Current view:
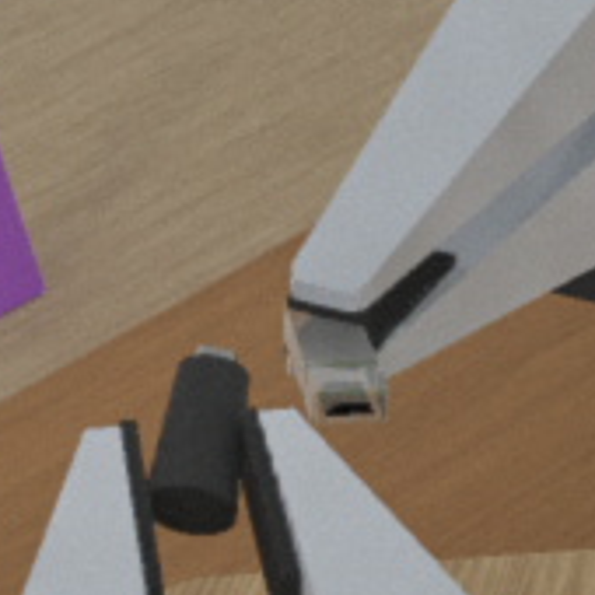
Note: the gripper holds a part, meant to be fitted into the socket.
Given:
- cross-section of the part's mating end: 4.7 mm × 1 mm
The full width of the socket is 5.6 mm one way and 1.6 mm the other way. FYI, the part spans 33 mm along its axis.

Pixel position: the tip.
[217, 352]
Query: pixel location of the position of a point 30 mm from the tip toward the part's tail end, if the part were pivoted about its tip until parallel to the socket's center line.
[253, 496]
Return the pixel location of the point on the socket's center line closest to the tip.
[352, 413]
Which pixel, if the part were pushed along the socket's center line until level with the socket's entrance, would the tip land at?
[216, 348]
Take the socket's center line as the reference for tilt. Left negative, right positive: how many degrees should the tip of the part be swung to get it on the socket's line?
-10.3°
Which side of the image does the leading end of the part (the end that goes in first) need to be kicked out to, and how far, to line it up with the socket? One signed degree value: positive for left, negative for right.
10.3°
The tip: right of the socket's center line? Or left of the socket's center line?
Left
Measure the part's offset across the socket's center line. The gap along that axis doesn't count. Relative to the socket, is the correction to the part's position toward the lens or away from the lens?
Away from the lens
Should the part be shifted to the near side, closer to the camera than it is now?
No
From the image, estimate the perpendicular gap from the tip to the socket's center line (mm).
17.1 mm
